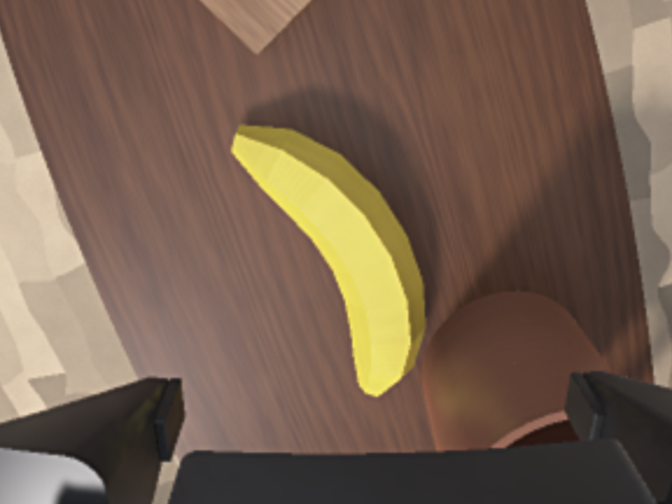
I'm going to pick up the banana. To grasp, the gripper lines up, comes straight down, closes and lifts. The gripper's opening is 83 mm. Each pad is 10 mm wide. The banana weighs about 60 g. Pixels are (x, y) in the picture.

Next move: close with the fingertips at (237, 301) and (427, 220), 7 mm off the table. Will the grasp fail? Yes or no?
No
